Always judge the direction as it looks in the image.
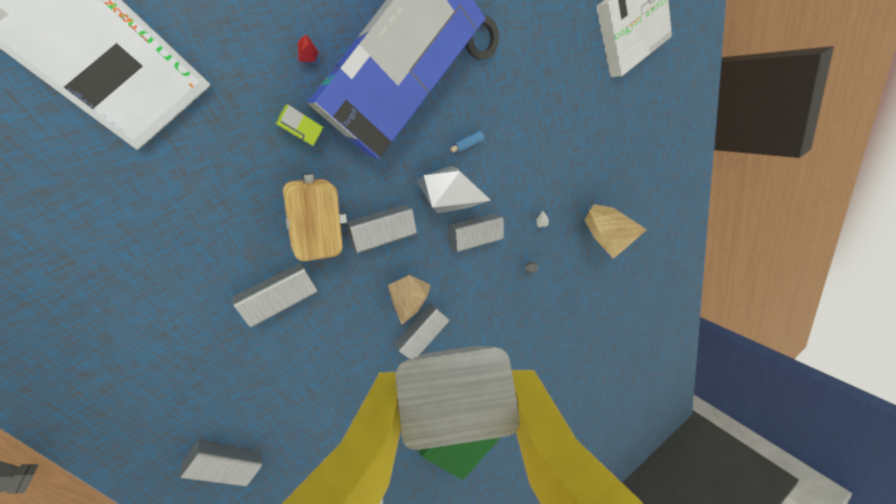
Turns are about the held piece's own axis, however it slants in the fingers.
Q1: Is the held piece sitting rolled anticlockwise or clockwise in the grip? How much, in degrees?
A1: 7° anticlockwise
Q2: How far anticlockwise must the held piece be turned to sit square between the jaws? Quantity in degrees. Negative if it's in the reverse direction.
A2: -7
